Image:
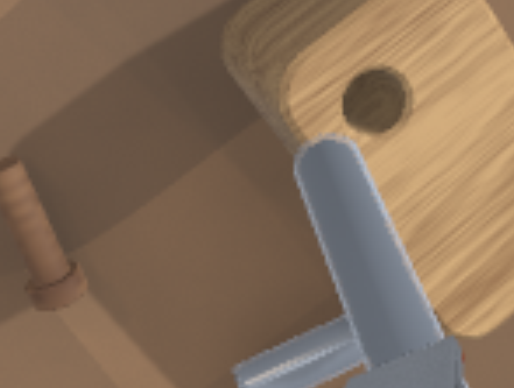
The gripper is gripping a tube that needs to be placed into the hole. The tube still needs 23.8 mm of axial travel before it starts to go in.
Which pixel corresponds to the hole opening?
(376, 104)
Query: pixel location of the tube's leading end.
(325, 160)
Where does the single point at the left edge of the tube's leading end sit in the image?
(295, 162)
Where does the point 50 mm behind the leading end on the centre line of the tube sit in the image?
(402, 345)
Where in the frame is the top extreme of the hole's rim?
(375, 71)
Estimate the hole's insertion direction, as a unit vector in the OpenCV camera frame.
[-0.42, -0.25, 0.87]
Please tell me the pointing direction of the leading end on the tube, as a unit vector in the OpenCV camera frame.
[-0.30, -0.47, 0.83]
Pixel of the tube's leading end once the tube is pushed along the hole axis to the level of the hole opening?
(284, 122)
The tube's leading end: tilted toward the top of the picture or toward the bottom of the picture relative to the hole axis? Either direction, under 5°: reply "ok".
up
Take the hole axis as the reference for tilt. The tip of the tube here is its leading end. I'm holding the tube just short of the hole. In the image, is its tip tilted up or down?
Up
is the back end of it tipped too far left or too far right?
left
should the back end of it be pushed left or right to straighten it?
right
